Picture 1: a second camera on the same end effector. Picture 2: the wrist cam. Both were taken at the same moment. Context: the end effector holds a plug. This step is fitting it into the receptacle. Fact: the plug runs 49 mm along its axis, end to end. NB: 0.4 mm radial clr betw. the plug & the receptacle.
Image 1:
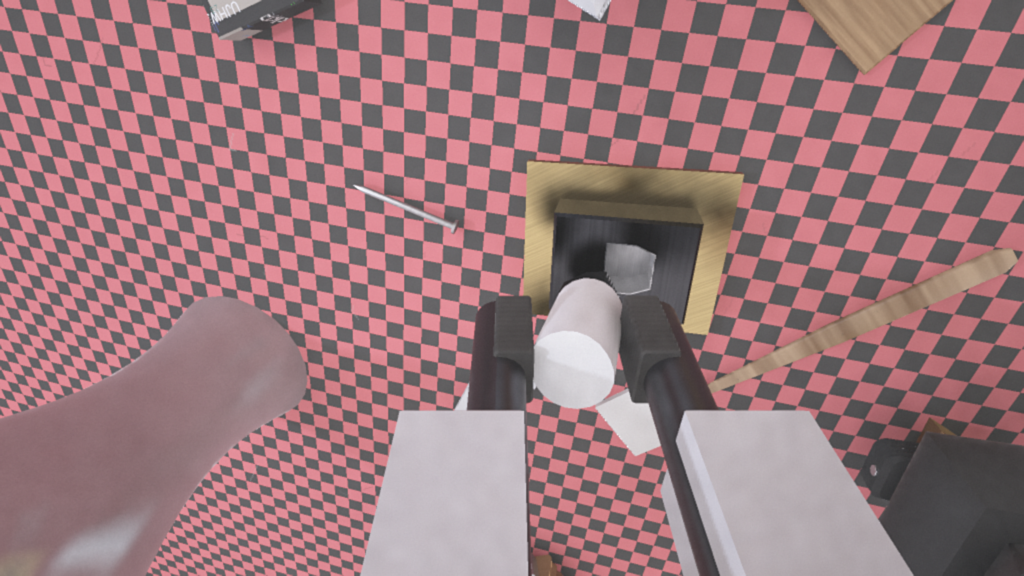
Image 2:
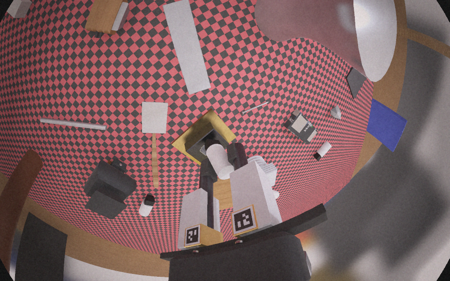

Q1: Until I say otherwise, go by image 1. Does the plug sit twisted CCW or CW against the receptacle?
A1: It sits twisted 32° CCW.
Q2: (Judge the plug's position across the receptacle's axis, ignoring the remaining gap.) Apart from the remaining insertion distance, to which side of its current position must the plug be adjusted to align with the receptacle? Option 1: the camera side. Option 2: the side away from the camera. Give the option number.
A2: 1
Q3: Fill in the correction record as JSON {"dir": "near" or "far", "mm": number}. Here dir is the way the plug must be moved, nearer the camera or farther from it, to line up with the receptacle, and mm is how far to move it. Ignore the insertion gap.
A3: {"dir": "near", "mm": 6.8}
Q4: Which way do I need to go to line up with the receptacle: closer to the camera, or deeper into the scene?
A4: Closer to the camera.
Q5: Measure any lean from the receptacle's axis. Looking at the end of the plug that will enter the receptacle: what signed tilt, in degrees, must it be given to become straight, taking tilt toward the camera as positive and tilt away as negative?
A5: 5°
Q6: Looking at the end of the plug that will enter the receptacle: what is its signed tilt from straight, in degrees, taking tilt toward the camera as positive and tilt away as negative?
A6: -5°
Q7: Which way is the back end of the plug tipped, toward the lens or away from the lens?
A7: Toward the lens
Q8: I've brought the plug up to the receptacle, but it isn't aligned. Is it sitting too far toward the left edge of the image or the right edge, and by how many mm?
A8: The left edge, 10.1 mm
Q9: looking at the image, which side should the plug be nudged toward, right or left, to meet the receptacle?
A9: right
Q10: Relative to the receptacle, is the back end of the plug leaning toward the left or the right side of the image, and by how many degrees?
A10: Toward the left side, 3 degrees
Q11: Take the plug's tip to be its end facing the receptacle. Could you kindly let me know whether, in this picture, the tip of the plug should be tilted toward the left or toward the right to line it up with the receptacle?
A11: The tip should be tilted toward the left.
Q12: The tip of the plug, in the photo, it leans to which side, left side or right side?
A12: right
